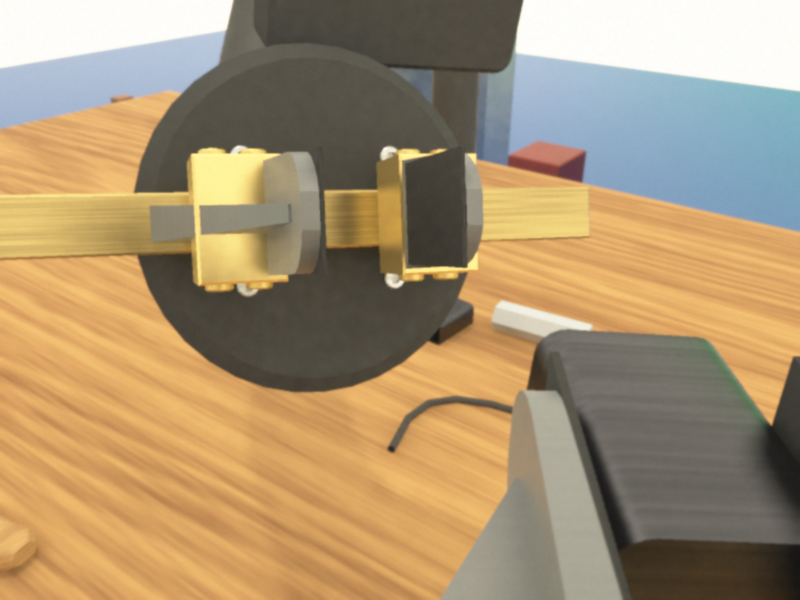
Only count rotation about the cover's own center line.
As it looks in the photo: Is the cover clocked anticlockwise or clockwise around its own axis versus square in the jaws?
clockwise

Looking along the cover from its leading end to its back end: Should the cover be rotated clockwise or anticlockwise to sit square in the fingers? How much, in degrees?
5° clockwise

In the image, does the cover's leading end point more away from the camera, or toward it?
away

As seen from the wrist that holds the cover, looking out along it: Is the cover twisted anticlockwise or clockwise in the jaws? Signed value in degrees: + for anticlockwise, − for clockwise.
-5
